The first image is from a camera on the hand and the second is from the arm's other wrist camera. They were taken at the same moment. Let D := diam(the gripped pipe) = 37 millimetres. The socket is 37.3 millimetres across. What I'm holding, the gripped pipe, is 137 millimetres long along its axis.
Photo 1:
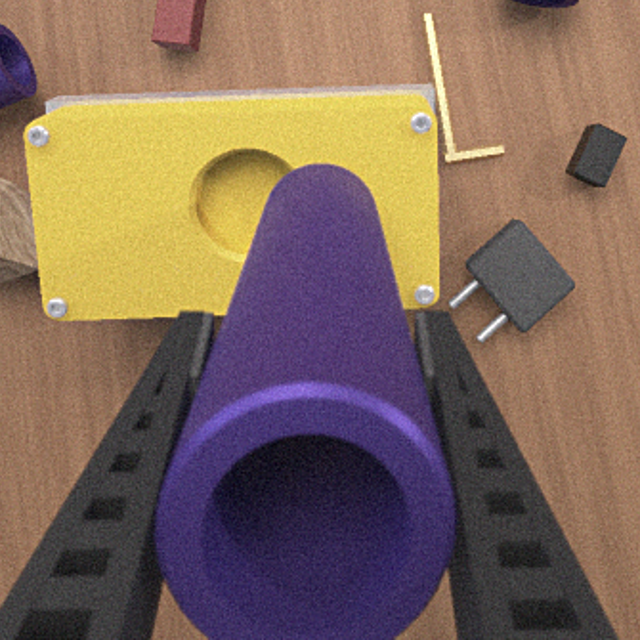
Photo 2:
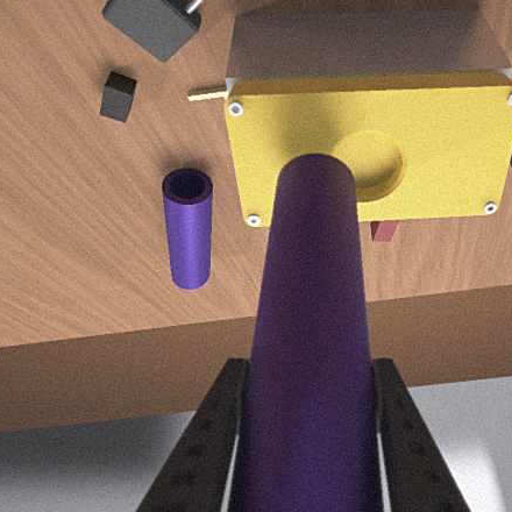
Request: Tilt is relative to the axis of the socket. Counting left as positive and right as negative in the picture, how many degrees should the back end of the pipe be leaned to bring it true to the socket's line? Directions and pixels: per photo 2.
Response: -3°

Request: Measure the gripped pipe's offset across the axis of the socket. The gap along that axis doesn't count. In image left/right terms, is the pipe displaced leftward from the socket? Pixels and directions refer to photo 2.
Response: Yes

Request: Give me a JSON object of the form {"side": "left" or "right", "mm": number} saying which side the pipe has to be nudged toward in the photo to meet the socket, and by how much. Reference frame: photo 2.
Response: {"side": "right", "mm": 25.4}

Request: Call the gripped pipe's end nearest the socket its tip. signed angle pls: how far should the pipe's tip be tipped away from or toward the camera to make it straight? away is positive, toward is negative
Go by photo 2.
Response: +5°
